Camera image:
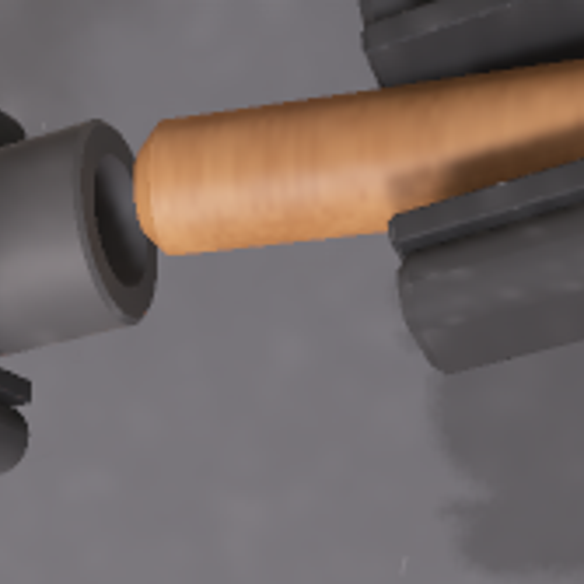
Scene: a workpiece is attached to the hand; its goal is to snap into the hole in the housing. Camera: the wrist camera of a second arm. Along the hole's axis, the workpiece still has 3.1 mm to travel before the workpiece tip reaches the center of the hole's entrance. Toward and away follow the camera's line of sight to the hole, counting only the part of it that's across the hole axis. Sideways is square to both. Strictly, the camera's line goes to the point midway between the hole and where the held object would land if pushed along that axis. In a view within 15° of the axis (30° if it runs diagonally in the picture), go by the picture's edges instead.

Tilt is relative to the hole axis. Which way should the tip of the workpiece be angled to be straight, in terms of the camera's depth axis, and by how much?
Away from the camera, 4°
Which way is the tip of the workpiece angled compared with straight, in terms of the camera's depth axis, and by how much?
Toward the camera, 4°
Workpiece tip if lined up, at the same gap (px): (164, 210)
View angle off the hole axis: 69°
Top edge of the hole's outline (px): (107, 154)
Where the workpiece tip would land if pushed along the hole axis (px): (102, 203)
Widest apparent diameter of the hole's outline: 136 px
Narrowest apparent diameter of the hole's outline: 47 px
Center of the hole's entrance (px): (121, 222)
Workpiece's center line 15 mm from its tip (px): (384, 160)
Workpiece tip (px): (146, 191)
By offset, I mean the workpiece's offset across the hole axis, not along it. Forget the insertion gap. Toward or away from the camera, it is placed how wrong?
Too much toward the camera
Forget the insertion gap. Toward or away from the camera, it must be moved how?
Away from the camera
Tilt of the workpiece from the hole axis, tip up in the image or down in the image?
Up
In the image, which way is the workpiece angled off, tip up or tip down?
Tip up
